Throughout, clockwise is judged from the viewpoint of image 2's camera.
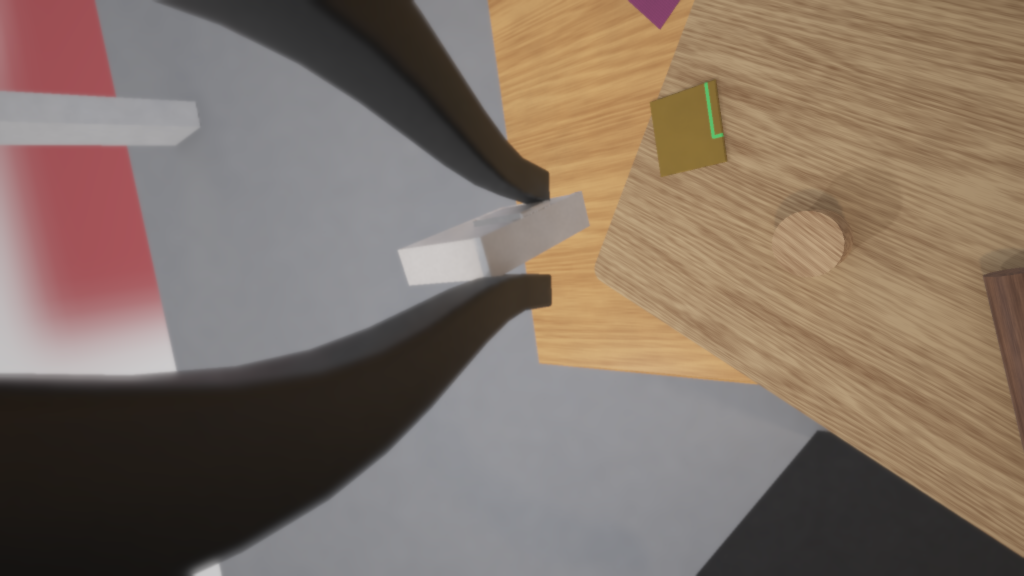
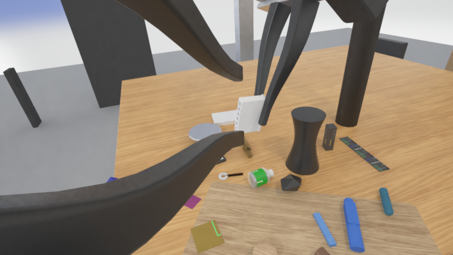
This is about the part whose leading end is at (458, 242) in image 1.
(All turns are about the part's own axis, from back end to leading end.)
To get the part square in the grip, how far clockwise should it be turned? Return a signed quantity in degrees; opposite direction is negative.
-19
